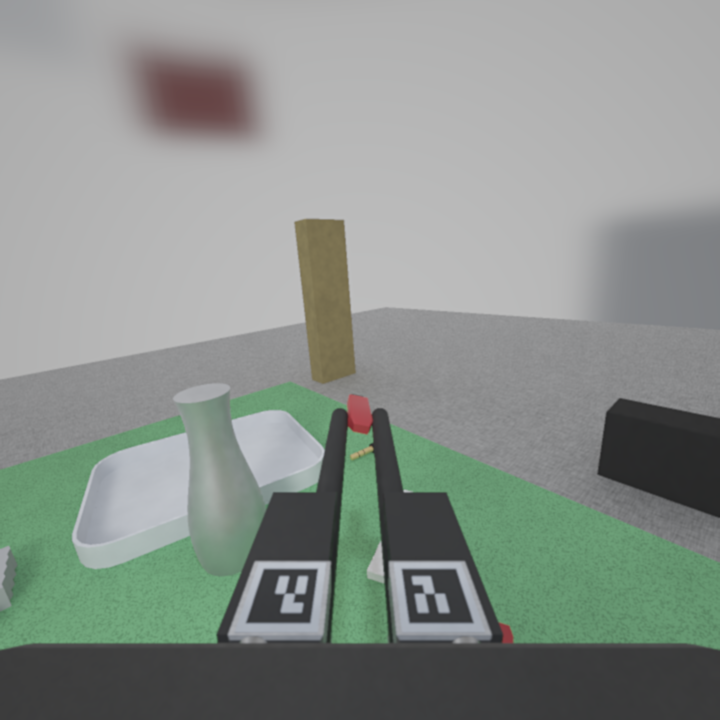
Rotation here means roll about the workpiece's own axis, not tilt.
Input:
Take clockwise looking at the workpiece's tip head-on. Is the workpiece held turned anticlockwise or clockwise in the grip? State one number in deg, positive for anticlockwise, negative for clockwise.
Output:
+14
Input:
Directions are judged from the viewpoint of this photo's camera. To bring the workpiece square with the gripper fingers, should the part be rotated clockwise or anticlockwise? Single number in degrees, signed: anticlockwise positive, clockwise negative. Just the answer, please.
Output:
+14
